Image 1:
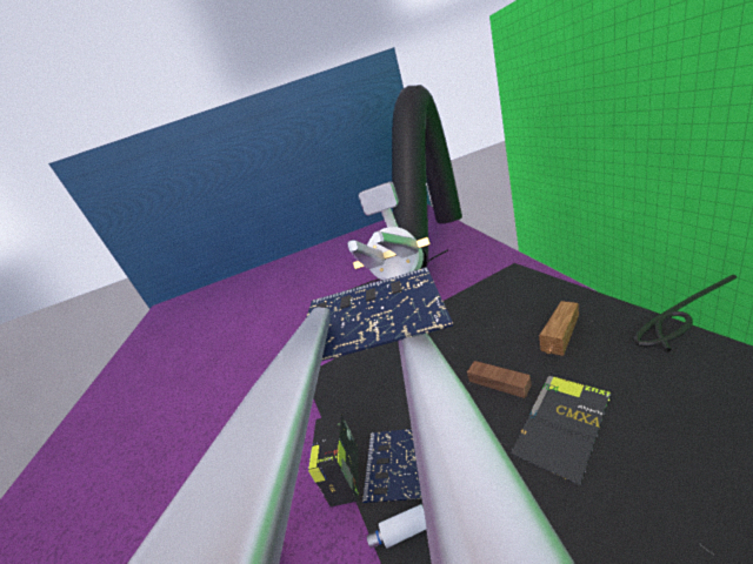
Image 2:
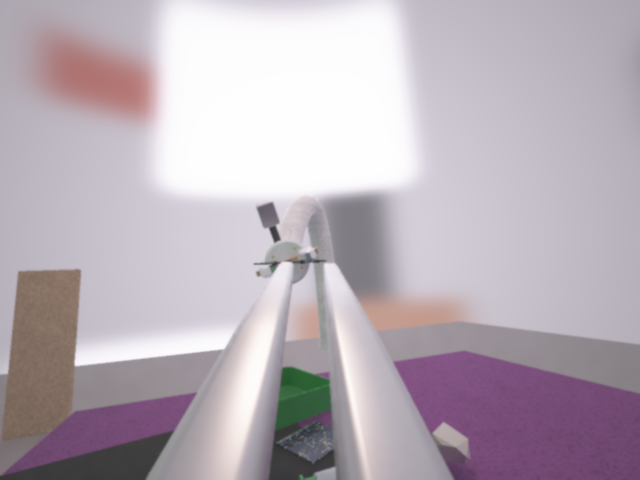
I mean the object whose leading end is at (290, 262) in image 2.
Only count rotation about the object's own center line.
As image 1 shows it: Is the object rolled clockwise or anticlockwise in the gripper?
anticlockwise

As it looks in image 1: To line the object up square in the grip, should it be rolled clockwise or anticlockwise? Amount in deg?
19 degrees clockwise
